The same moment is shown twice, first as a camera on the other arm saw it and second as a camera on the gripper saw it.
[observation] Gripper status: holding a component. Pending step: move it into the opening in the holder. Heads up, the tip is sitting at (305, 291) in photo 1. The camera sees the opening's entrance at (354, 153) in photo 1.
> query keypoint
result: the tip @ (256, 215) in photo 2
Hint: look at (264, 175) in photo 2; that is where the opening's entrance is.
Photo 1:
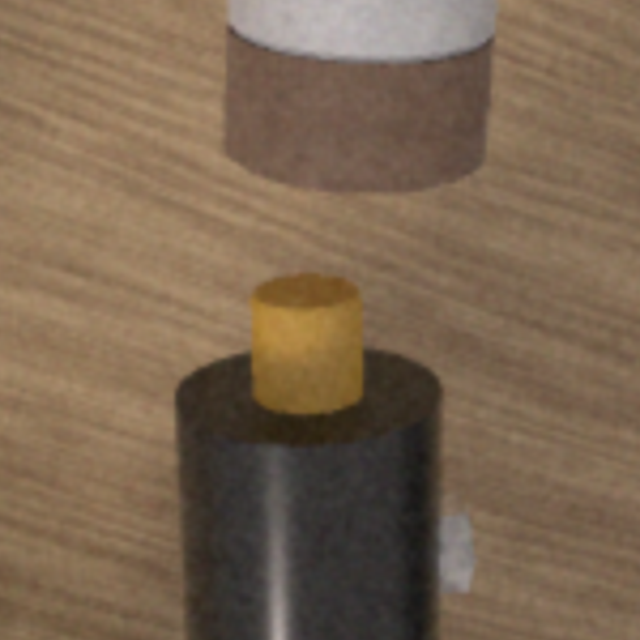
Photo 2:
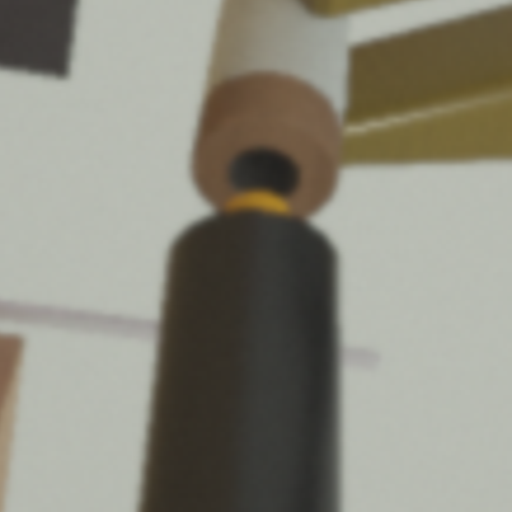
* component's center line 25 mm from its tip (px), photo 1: (312, 618)
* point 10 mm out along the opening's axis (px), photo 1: (345, 295)
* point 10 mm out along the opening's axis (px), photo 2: (256, 235)
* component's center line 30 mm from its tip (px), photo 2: (243, 456)
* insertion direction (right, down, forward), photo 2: [0.03, -0.66, 0.75]
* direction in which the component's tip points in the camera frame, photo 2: [-0.02, -0.71, 0.70]
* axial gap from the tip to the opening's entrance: 9.7 mm
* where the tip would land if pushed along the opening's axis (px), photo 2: (264, 157)
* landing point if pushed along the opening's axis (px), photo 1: (313, 153)
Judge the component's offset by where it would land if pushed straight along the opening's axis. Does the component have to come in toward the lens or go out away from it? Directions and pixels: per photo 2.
out
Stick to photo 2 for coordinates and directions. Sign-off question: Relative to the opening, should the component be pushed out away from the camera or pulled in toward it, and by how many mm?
Out away from the camera, 2.7 mm
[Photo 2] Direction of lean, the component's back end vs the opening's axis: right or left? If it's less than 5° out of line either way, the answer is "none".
none
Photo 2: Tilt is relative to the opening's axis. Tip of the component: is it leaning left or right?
Left.
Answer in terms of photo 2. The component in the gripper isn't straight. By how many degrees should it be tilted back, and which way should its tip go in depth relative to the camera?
3.9°, tip away from the camera
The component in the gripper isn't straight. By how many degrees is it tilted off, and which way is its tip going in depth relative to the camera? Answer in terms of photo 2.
3.9°, tip toward the camera
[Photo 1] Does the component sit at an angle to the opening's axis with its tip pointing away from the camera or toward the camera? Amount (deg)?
away, 2.3°
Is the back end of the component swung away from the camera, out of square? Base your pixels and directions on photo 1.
No
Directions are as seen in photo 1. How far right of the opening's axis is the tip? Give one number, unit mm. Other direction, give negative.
-2.7
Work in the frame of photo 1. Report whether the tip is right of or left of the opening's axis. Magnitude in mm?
left, 2.7 mm
